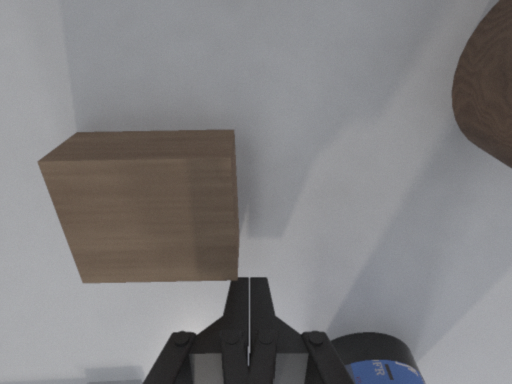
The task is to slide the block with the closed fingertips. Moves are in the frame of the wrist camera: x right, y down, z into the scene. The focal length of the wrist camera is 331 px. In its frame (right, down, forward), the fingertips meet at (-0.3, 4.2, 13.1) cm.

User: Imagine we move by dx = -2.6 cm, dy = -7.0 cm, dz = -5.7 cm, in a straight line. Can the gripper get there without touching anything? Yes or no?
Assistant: No

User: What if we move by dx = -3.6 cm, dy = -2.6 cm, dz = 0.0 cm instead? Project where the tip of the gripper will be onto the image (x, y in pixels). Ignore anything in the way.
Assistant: (158, 232)

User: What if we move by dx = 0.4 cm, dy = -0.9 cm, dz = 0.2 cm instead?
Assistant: (260, 275)
